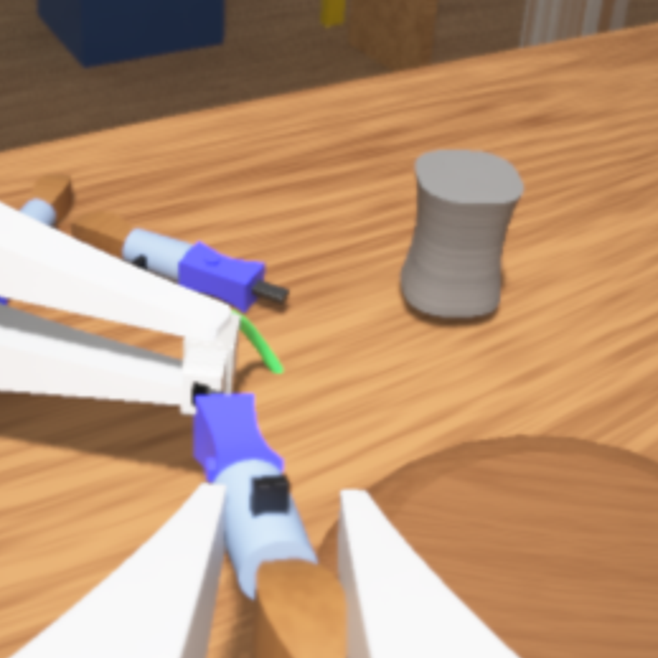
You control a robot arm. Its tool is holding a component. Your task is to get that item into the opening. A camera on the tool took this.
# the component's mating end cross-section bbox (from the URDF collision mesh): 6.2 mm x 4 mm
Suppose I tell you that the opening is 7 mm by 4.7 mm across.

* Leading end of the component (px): [214, 399]
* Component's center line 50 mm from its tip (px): [260, 525]
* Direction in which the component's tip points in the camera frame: [-0.25, -0.22, 0.94]
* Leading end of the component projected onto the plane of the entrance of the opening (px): [214, 396]
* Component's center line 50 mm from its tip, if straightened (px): [185, 525]

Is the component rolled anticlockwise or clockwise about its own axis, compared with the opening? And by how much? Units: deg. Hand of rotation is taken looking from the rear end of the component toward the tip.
Anticlockwise, 0.8 degrees

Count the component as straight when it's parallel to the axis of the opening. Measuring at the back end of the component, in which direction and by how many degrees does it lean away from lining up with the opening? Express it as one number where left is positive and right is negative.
-15.4°

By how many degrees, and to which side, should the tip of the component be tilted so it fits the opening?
15.4° to the right
